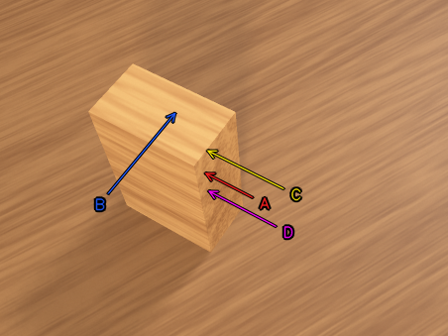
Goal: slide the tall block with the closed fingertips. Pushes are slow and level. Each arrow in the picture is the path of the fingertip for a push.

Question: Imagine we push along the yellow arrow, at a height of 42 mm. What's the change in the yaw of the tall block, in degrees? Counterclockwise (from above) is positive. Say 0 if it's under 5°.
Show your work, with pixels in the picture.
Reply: The push goes from (283, 188) to (208, 150).
In the picture, it goes mostly left.
The center of mass is at (174, 164).
The push's line passes above the center of mass.
Pushing left, above the center of mass, turns it counterclockwise.
Answer: 18
